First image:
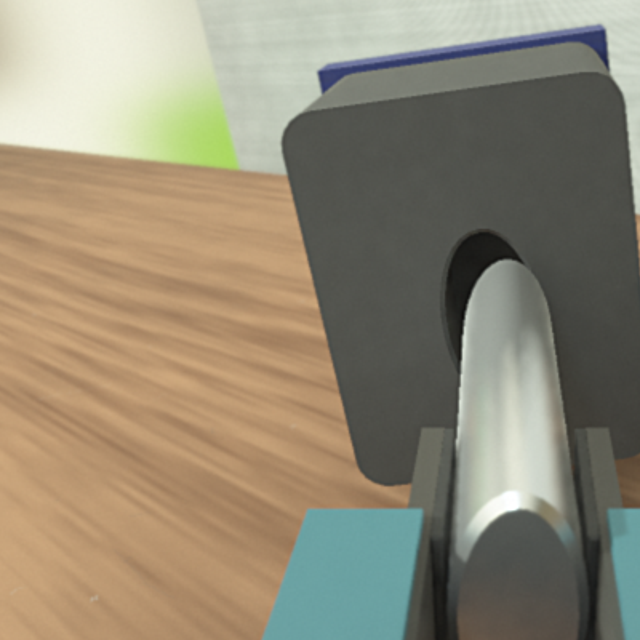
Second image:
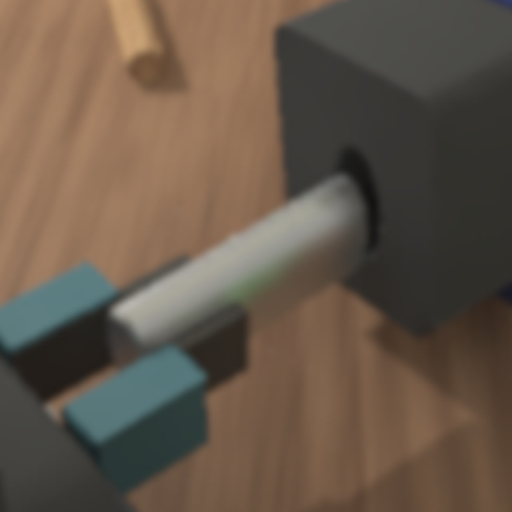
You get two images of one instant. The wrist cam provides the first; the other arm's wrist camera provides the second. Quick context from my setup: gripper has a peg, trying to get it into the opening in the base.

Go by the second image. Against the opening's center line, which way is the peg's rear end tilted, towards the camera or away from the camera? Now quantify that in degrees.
away, 1 deg
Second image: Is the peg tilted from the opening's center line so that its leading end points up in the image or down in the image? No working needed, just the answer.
up
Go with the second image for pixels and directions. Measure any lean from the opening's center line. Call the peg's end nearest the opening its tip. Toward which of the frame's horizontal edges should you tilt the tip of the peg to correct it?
Toward the bottom edge
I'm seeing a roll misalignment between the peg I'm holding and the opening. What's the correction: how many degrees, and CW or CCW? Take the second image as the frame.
8° CCW
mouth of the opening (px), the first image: (493, 322)
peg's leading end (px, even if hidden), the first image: (507, 342)
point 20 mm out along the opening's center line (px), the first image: (490, 368)
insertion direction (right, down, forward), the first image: [0.00, -0.41, 0.91]
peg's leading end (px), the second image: (348, 223)
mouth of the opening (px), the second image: (356, 205)
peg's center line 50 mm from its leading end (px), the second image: (199, 315)
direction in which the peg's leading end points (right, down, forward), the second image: [0.73, -0.51, 0.46]
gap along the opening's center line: 0.005 m
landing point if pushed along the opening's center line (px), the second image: (362, 215)
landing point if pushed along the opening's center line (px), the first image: (508, 332)
